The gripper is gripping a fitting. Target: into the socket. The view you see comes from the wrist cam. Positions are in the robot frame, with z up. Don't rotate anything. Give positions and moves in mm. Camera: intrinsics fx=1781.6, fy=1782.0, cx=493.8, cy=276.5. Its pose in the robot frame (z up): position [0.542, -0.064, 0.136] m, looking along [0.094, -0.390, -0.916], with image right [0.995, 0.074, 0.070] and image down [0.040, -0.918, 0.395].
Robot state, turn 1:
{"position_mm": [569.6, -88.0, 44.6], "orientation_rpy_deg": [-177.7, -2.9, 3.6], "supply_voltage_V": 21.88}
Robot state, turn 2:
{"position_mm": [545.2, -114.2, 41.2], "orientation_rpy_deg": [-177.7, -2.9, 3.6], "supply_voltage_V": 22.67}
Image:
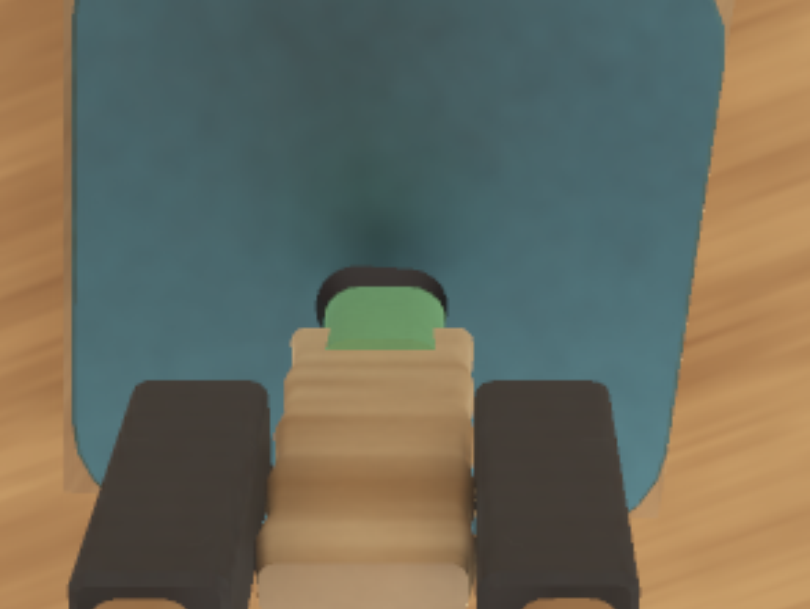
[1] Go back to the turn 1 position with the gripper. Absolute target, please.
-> [569.6, -88.0, 44.6]
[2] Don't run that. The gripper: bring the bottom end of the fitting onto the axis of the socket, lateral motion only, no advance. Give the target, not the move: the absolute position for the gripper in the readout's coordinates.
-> [545.1, -115.6, 41.2]
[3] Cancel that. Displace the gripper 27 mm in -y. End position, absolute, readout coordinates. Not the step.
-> [545.2, -141.2, 41.2]
